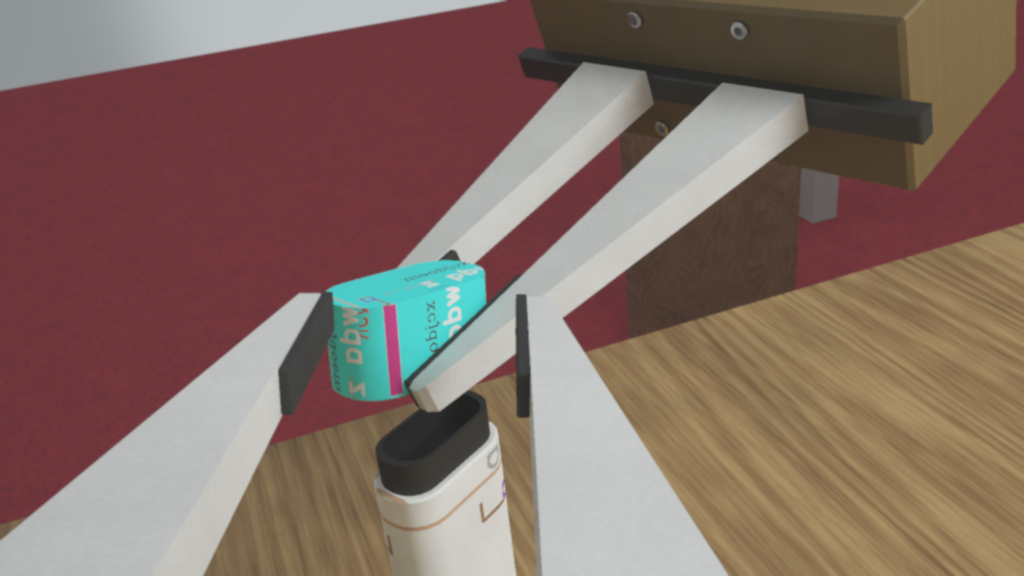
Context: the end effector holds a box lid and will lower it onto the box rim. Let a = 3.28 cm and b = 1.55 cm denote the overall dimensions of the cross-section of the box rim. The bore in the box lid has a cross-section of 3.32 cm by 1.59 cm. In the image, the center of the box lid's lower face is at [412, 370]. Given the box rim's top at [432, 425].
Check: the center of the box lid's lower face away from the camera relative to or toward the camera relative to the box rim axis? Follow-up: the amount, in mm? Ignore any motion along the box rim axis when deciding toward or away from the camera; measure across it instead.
Toward, 7.6 mm

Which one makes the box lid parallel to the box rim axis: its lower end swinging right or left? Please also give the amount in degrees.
Right, 5°

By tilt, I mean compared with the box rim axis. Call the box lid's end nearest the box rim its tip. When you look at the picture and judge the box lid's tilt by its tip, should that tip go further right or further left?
The tip should go further right.

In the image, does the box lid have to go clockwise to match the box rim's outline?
No.

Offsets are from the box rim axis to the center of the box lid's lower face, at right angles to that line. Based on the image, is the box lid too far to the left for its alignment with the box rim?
Yes

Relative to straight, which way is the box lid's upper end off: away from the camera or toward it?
Its upper end is off away from the camera.

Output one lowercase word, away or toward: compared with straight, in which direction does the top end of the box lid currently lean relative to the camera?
away

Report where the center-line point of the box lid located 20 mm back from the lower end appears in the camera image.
[406, 286]

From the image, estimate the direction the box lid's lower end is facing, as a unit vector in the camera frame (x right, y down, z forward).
[0.04, 0.95, 0.30]
